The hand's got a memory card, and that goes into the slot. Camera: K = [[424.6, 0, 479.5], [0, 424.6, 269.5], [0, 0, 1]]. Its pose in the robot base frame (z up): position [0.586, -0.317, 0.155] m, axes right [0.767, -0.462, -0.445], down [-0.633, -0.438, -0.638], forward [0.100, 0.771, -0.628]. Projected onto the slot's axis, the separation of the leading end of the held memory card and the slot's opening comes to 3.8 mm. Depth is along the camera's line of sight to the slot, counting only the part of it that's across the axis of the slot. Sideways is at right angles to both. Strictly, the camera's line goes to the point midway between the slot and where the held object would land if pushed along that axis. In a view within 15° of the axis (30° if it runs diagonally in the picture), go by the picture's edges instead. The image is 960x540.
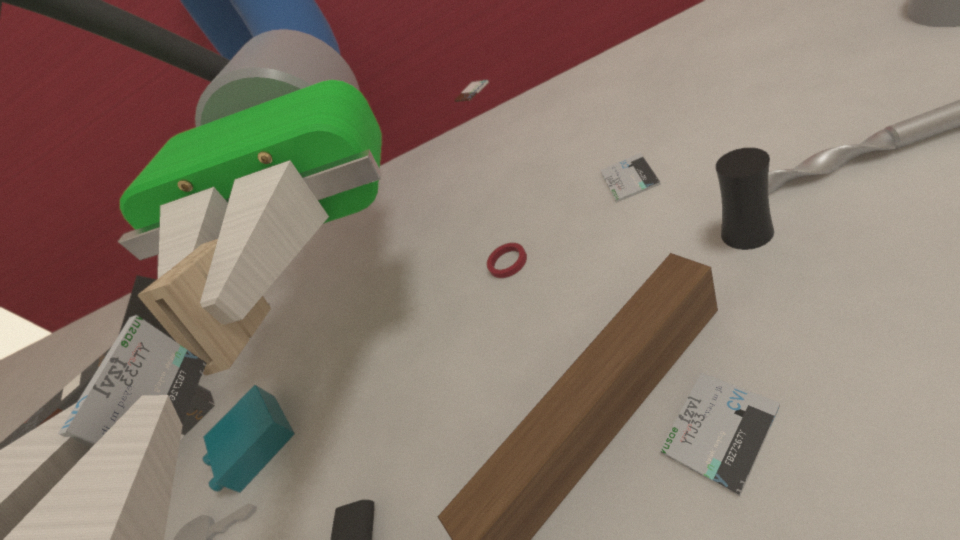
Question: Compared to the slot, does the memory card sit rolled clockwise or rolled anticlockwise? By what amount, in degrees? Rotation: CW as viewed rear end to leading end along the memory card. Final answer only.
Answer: 3.0 degrees anticlockwise
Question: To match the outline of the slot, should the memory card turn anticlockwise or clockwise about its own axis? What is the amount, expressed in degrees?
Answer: 3.0 degrees clockwise
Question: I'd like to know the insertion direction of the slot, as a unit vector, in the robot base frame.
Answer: [0.34, 0.91, -0.23]
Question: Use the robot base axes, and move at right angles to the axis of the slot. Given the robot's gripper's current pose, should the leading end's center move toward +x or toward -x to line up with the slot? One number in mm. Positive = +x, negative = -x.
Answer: 1.5
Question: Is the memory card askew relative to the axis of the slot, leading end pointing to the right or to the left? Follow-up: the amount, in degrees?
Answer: 14.0 degrees left
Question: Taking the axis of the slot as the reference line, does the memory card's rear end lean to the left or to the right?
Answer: right
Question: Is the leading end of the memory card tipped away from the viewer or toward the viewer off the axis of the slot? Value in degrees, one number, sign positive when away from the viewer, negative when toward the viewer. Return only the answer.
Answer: -6.5
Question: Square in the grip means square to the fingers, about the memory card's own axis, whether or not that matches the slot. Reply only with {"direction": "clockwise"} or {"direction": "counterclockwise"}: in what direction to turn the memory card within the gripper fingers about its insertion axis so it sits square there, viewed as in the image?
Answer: {"direction": "clockwise"}
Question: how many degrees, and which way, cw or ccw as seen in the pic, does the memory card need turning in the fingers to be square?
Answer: 23.4° cw
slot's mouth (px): (186, 333)
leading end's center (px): (171, 341)
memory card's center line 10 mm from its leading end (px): (156, 371)
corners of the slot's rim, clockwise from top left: (154, 300), (162, 298), (215, 363), (208, 365)
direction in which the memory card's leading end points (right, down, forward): [-0.13, -0.67, 0.73]
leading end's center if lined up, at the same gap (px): (178, 341)
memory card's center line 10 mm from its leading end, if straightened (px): (148, 365)
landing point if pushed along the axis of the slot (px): (178, 333)
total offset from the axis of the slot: 2.0 mm
